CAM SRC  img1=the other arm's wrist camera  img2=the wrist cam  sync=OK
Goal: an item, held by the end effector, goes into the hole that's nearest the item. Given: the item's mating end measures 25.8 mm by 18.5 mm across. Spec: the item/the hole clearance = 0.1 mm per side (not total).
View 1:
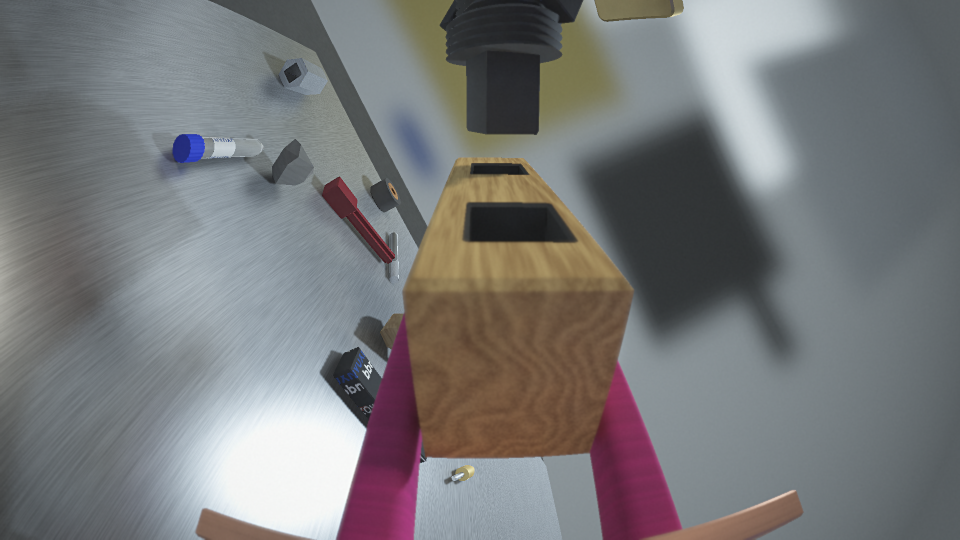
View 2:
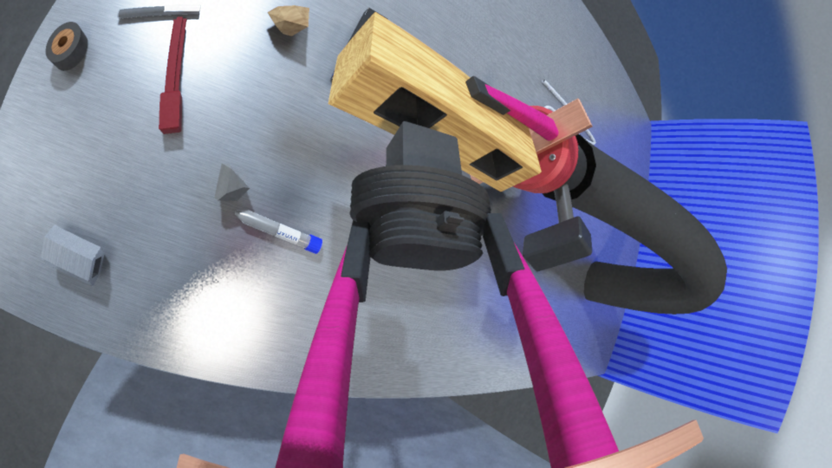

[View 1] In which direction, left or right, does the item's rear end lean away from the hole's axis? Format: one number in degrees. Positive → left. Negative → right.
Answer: 0
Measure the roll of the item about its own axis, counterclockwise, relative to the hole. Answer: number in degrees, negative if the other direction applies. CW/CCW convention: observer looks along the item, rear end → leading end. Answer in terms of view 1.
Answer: 16
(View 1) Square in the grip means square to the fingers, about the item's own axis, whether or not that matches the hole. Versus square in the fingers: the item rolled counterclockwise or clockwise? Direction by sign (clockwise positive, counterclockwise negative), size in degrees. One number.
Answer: 26
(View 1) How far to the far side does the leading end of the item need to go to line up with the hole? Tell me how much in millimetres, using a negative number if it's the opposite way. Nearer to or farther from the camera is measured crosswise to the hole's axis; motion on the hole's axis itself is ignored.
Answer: 5.2
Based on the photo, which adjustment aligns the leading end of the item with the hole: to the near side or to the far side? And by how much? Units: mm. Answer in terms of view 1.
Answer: far side, 5.2 mm
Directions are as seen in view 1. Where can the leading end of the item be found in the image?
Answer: (500, 132)
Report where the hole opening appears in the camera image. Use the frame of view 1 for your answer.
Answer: (498, 168)
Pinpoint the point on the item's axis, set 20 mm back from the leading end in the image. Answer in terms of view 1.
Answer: (500, 77)
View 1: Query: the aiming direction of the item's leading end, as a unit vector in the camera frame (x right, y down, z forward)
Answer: [0.00, 0.91, 0.42]
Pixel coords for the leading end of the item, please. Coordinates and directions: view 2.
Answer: (421, 140)
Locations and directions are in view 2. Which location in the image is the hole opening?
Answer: (410, 113)
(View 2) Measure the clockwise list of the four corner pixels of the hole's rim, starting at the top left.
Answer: (375, 112), (401, 88), (445, 114), (418, 134)
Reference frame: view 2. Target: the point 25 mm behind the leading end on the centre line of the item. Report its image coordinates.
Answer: (423, 189)
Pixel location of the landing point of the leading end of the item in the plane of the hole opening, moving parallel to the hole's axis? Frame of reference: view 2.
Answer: (419, 117)
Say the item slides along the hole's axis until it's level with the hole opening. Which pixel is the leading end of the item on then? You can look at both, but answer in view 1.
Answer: (499, 170)
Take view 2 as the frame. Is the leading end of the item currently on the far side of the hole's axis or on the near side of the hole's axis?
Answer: far side
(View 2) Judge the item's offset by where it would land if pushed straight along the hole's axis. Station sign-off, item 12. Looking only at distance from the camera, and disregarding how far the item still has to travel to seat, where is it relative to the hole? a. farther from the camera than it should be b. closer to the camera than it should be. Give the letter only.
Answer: a
